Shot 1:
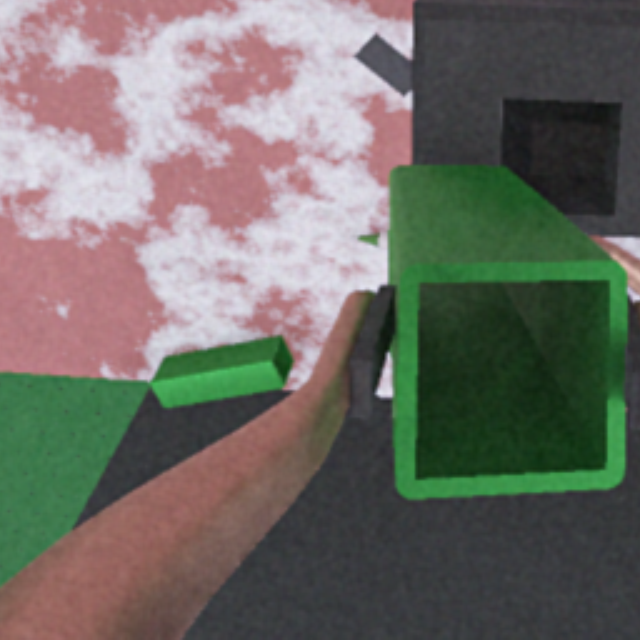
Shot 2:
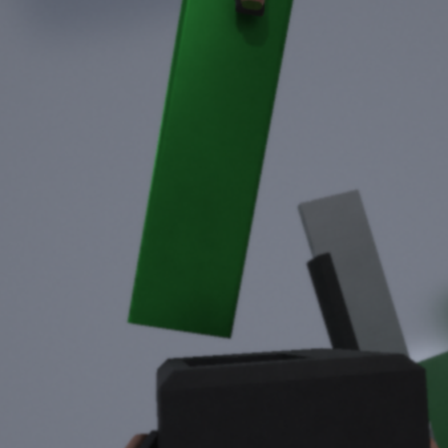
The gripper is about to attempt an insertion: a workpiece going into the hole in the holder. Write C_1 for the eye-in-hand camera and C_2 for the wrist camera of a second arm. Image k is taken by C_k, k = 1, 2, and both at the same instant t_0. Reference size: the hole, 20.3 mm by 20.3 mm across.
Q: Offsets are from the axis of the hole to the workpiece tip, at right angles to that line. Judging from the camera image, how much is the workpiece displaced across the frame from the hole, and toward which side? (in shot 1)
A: 18.0 mm toward the left
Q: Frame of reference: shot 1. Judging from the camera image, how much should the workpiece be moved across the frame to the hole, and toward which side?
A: 18.0 mm toward the right
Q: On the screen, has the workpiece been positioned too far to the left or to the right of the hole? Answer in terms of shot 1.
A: It has been positioned too far to the left.
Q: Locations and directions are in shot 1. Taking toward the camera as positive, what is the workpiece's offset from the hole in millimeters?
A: -10.3 mm
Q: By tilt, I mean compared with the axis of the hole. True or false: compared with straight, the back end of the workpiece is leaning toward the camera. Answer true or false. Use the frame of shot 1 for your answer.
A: true
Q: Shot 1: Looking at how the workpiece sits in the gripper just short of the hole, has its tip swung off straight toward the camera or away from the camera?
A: Its tip has swung 12° away from the camera.
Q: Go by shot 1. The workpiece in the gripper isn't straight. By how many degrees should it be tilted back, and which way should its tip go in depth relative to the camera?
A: 12°, tip toward the camera
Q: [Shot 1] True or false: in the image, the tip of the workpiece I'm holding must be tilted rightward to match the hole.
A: True
